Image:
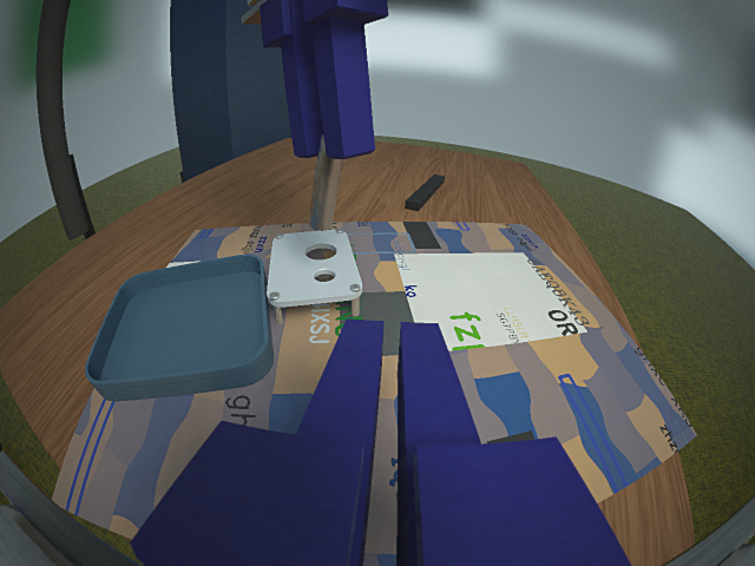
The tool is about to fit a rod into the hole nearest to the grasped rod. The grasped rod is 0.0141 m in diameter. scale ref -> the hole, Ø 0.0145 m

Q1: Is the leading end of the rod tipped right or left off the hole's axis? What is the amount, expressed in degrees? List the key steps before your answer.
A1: Leading end at [320, 223]
30 mm back along its center line: [327, 178]
If it were straight, that would be at [318, 175]
The difference has a component of 9.0 px right
At about 1.84 px/mm, that's 9.0 / 1.84 = 4.9 mm
Its top leans asin(4.9 / 30) = 9° that way, so its leading end points left
Answer: Left, 9°
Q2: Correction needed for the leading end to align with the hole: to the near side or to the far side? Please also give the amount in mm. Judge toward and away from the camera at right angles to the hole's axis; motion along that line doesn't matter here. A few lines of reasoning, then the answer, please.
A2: Leading end at [320, 223], hole at [324, 274]
Gap along the axis ≈ 40.2 mm
Pushed straight in, it lands at [323, 279]
Its miss has a component of 4.4 px to the near side
Scale that way ≈ 0.86 px/mm
Offset = 4.4 / 0.86 = 5.1 mm
Answer: Far side, 5.1 mm
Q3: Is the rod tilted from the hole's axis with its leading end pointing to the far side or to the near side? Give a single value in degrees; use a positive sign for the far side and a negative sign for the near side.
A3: +9
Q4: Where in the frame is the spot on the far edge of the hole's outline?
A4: [323, 269]
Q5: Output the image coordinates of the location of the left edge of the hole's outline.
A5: [313, 275]
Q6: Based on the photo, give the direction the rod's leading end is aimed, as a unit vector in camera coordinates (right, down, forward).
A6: [-0.23, 0.72, 0.66]
